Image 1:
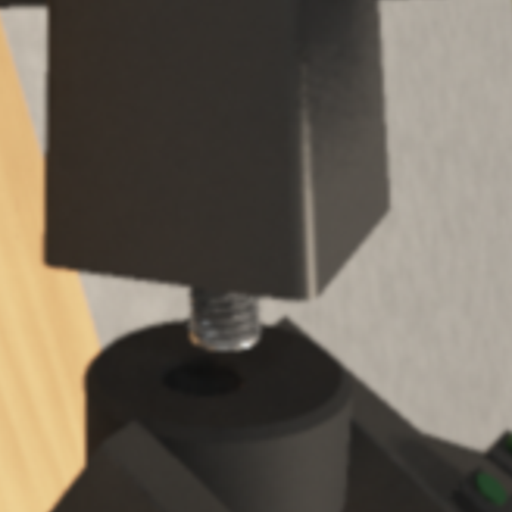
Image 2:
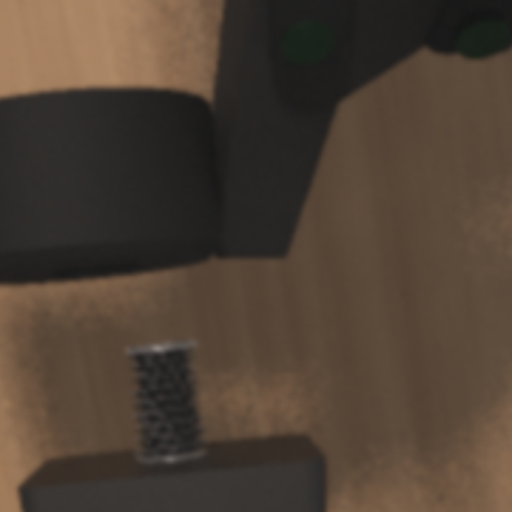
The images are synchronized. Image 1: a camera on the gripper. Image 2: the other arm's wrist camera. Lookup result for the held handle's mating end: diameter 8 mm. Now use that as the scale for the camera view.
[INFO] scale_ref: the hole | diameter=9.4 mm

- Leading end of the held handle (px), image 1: (224, 336)
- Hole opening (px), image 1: (202, 375)
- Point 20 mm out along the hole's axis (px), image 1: (207, 215)
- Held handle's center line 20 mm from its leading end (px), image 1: (221, 164)
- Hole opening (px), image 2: (97, 269)
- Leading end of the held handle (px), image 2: (160, 344)
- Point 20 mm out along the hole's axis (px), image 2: (112, 453)
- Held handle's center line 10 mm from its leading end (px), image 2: (170, 438)
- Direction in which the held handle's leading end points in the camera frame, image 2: [-0.11, -0.99, -0.11]
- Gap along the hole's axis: 0.009 m
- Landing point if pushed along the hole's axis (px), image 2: (154, 260)
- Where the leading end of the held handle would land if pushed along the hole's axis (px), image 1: (222, 406)

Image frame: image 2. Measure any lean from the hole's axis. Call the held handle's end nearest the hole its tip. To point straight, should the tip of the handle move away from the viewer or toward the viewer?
away

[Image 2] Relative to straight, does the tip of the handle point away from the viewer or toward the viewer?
toward

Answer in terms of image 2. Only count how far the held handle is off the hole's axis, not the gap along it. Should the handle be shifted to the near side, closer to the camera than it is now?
No

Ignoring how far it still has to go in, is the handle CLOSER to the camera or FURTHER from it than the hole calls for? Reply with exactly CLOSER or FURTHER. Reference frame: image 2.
CLOSER

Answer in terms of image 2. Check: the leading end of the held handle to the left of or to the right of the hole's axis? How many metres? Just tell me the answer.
Right, 0.006 m

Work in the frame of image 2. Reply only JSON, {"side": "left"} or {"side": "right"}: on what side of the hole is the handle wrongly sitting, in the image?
{"side": "right"}

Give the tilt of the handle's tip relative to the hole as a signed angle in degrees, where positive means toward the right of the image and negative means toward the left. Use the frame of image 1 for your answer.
+3°

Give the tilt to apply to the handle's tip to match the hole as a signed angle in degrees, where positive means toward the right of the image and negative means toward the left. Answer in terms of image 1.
-3°
